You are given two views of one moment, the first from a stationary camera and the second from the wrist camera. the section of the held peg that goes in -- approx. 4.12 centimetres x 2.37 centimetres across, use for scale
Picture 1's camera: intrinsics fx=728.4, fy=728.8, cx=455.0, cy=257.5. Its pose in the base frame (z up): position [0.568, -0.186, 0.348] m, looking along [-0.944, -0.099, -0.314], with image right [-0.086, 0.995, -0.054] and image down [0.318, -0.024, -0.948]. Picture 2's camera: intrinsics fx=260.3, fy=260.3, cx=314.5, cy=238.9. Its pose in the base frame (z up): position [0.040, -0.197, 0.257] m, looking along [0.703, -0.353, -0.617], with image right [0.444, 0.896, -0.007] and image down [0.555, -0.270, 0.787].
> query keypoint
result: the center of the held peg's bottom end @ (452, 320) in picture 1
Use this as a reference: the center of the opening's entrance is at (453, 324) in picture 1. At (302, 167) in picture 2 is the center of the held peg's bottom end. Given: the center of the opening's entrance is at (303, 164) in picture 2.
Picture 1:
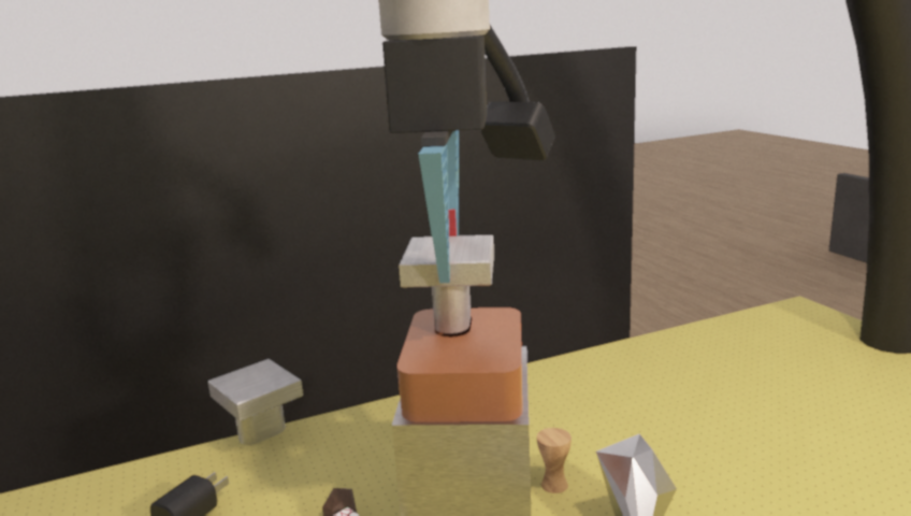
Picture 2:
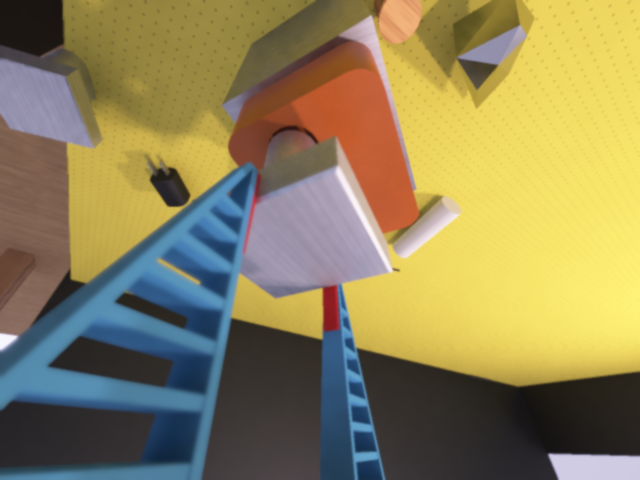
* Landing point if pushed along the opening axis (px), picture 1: (453, 324)
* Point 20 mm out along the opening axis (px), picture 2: (301, 190)
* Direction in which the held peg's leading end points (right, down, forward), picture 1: [0.06, 0.95, 0.31]
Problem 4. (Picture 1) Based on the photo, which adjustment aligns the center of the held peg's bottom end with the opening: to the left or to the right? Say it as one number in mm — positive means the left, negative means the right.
-0.4
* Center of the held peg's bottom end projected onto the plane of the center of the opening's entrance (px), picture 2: (302, 164)
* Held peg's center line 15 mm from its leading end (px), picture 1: (451, 300)
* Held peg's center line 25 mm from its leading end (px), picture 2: (299, 203)
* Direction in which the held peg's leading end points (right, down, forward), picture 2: [0.01, -0.79, 0.62]
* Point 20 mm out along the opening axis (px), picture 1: (452, 297)
